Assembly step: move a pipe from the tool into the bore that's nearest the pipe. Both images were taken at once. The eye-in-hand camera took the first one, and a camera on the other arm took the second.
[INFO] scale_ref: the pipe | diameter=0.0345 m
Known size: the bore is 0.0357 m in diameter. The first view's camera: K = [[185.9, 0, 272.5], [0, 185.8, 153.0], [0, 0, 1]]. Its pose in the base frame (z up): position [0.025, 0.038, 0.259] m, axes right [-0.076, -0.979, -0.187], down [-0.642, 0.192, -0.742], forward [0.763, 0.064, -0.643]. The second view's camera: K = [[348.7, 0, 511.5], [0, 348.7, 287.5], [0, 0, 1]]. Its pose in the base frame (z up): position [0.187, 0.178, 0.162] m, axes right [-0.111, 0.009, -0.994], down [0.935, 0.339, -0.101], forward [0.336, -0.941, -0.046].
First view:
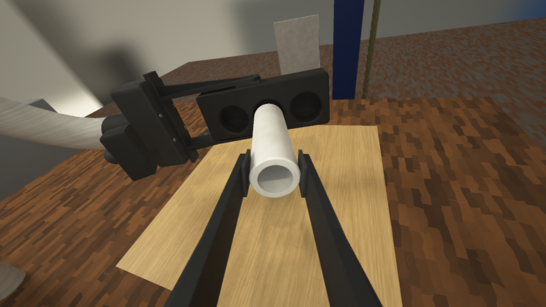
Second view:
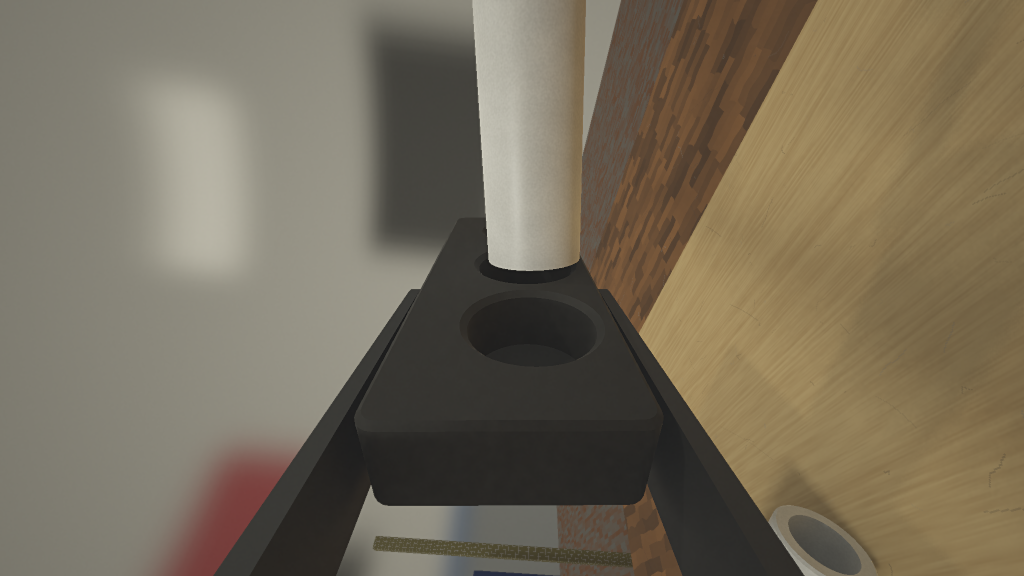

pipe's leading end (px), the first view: (268, 118)
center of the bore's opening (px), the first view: (269, 114)
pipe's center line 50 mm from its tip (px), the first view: (270, 137)
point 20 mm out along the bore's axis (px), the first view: (267, 122)
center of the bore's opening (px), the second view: (525, 262)
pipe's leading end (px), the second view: (533, 257)
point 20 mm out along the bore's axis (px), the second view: (526, 211)
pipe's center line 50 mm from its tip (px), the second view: (530, 113)
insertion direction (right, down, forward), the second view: [0.00, 0.90, 0.43]
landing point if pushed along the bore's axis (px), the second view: (533, 263)
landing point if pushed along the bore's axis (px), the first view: (269, 117)
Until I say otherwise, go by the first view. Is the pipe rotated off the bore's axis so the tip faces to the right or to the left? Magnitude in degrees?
left, 5°
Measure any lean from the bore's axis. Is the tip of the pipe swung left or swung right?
It's swung left.
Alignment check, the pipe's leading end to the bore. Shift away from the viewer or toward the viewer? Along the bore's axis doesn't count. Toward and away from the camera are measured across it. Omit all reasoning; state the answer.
toward
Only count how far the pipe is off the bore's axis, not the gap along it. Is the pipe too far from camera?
Yes
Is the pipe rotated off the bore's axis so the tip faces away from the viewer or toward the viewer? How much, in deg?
away, 4°
